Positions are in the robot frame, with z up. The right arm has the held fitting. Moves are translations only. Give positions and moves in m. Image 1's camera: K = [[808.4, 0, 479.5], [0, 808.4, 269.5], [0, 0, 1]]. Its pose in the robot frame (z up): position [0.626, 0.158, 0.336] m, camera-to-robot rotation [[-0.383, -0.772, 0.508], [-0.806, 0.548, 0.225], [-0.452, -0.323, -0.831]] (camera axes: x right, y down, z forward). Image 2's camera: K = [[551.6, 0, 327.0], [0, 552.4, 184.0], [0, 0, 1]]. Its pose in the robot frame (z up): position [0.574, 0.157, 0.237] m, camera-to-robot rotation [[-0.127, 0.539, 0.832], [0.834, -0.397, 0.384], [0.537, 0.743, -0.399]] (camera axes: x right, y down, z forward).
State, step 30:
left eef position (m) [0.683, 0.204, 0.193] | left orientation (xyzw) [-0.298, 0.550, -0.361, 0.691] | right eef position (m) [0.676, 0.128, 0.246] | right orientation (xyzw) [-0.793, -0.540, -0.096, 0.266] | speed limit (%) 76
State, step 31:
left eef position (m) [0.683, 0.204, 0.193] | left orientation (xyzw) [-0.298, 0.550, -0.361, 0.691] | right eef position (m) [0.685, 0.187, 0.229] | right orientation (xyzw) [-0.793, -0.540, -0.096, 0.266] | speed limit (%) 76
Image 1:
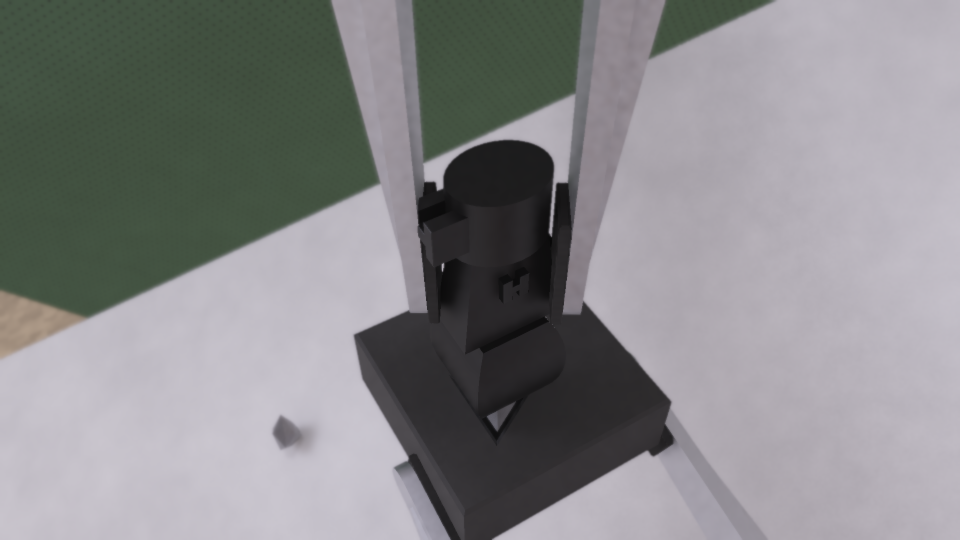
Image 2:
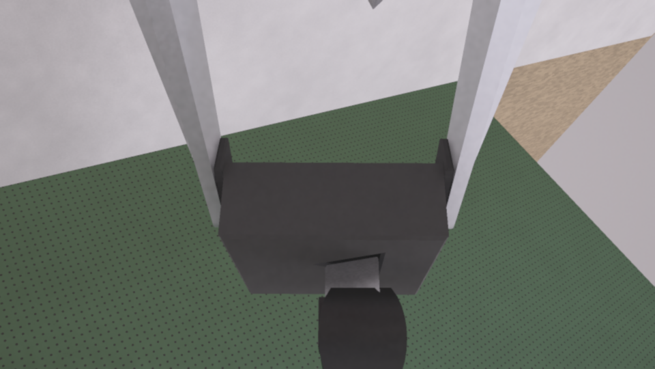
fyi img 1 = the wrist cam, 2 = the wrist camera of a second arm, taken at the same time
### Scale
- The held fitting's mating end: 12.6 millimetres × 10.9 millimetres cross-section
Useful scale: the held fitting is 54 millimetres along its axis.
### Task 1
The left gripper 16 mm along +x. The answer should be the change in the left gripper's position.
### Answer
[0.016, 0.000, 0.000]
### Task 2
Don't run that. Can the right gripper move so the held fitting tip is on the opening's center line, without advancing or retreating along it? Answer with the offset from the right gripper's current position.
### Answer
[0.000, 0.000, 0.000]
